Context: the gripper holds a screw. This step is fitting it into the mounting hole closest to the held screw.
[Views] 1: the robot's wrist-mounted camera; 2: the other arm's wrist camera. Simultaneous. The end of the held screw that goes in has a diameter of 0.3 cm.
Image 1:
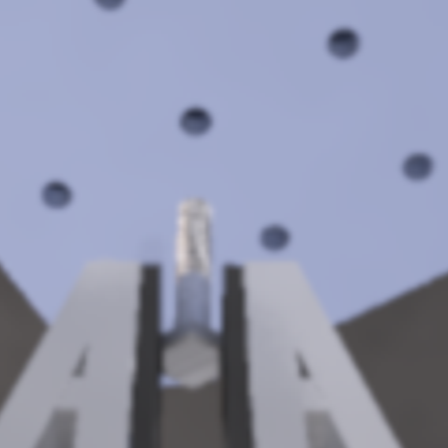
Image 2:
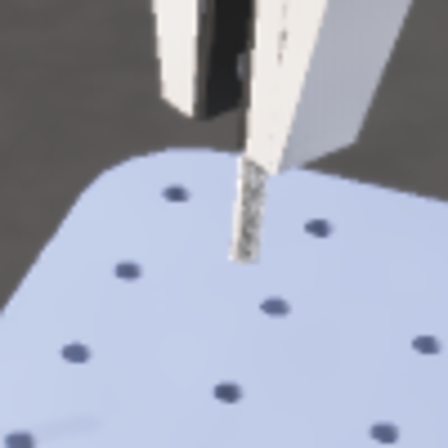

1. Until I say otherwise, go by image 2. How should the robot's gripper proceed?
It's lined up and straight, so guide it straight in.
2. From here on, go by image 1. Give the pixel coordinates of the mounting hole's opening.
(195, 121)
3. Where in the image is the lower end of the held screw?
(195, 209)
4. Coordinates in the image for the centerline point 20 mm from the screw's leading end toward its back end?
(191, 344)
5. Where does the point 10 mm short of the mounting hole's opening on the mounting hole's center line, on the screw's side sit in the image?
(195, 170)
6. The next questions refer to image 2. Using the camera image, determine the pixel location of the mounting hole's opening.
(228, 392)
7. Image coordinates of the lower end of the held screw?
(244, 257)
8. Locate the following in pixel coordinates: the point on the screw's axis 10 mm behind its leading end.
(253, 170)
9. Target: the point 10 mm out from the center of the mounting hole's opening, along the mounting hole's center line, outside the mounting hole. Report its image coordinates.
(238, 314)
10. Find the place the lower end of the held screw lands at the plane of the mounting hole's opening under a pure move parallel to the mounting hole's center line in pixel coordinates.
(228, 392)
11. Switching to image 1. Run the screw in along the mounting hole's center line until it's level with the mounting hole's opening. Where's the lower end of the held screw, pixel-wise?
(195, 122)
